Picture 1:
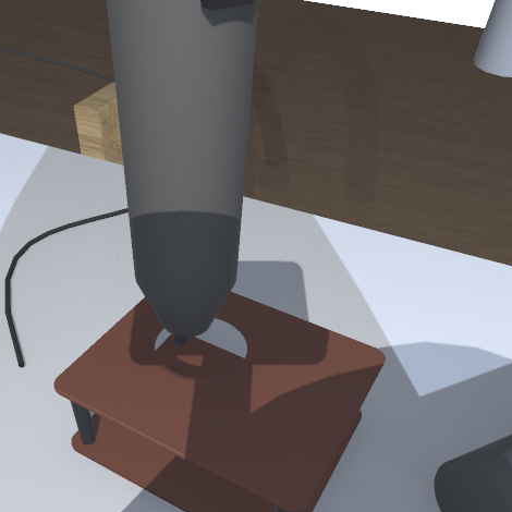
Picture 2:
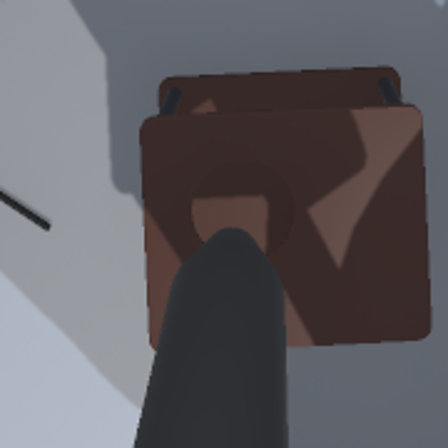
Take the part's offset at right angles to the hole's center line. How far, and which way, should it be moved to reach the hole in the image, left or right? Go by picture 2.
2.2 mm right
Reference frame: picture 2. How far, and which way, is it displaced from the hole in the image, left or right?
2.2 mm left
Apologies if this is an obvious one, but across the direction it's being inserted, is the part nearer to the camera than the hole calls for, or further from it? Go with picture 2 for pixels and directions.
further
